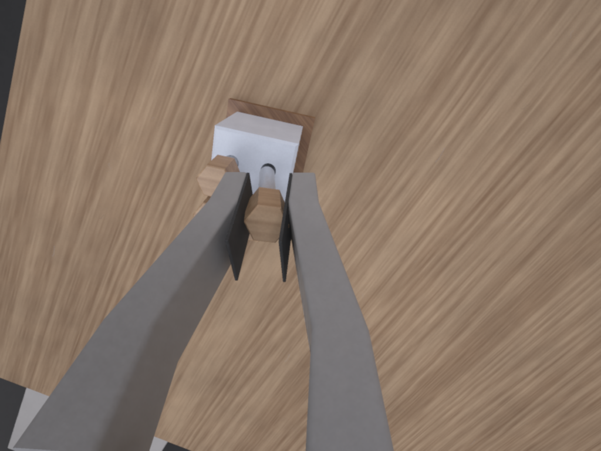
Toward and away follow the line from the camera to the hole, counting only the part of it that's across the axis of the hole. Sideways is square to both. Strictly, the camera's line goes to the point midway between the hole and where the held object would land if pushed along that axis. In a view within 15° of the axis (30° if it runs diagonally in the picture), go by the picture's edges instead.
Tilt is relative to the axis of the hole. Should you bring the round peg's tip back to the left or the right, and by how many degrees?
The right, 7.0°

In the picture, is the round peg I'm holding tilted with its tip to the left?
Yes

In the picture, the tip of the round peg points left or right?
left
